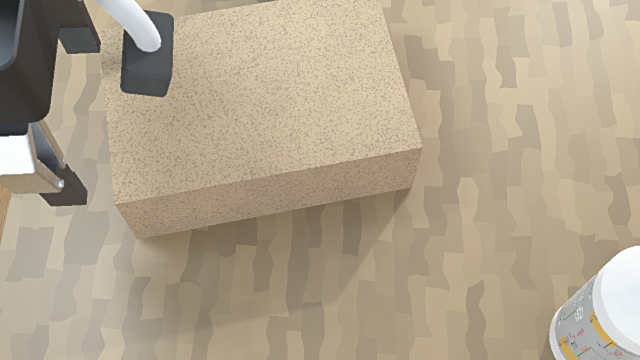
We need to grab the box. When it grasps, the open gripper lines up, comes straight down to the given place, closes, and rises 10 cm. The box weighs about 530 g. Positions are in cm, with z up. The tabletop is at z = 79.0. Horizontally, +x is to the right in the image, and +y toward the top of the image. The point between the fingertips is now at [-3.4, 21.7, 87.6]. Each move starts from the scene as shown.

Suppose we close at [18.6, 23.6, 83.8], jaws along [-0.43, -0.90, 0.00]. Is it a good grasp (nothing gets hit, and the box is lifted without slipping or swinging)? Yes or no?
No

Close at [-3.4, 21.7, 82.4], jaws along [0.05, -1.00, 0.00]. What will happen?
A finger hits the box on the way in.
